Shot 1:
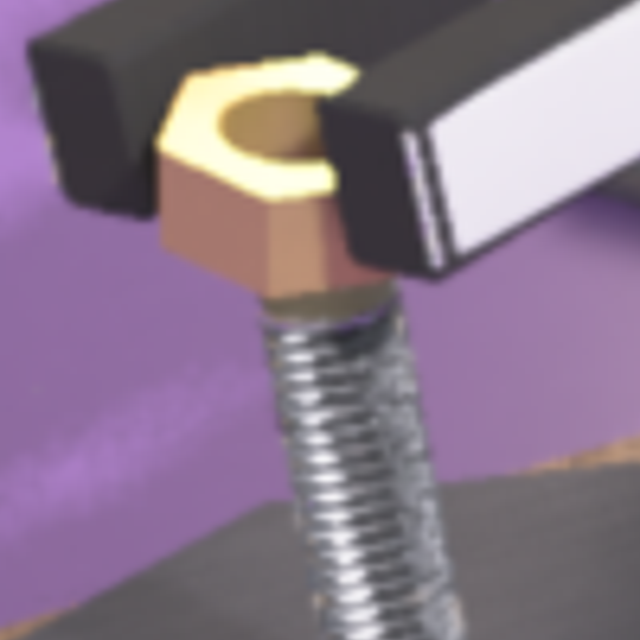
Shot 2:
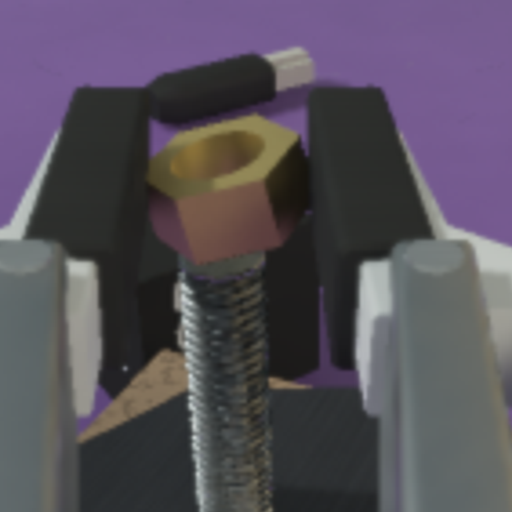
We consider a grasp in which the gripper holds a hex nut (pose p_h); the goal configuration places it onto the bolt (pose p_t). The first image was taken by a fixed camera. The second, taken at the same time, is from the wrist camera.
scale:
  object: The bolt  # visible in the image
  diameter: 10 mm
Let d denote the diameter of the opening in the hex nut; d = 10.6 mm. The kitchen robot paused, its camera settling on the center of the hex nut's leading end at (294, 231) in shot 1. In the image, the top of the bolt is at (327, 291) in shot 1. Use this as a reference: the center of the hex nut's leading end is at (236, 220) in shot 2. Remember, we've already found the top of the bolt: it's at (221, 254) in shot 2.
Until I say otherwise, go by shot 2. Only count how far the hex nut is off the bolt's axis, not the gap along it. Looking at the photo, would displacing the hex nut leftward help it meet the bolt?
Yes

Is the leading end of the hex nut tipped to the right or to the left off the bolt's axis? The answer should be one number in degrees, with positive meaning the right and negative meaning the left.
11.9

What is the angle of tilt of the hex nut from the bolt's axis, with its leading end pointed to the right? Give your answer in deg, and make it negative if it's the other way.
11.9
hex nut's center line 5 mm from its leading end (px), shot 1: (295, 170)
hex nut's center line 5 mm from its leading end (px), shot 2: (225, 182)
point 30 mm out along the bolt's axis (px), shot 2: (207, 3)
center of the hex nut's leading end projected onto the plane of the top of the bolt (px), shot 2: (238, 253)
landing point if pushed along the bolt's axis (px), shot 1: (305, 286)
